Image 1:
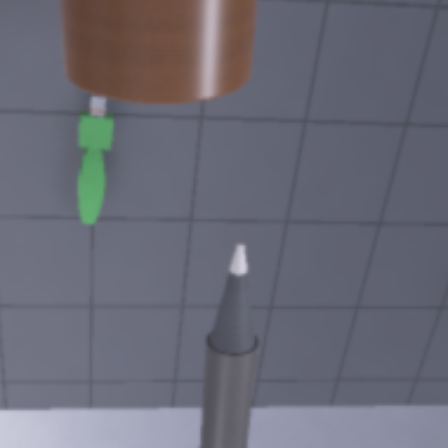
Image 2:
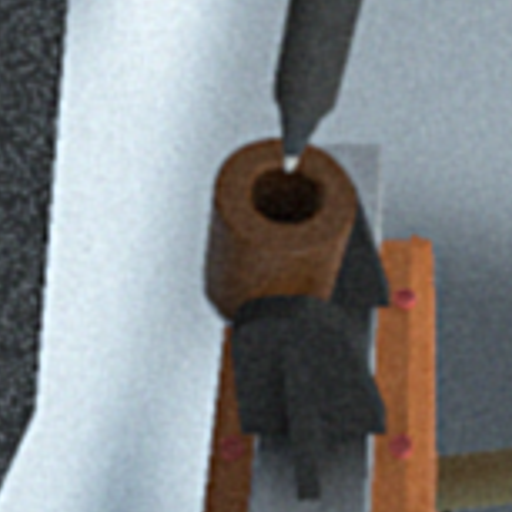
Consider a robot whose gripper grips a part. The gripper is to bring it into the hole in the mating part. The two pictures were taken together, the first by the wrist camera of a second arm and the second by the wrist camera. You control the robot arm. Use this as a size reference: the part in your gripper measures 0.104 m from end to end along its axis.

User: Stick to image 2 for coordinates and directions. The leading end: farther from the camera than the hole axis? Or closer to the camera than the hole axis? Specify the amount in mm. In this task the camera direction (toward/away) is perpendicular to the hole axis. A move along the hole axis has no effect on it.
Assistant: 12.5 mm closer

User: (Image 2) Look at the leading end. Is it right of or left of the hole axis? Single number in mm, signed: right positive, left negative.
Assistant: -0.4
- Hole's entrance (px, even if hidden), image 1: (157, 72)
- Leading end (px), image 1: (240, 244)
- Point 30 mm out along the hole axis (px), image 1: (154, 290)
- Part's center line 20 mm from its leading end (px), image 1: (230, 360)
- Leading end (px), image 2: (288, 168)
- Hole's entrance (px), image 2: (286, 192)
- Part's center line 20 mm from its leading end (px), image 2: (309, 75)
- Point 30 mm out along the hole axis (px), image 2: (312, 70)
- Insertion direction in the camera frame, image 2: [-0.24, 0.53, 0.81]
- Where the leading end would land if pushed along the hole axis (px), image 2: (270, 256)
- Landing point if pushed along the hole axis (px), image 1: (256, 70)
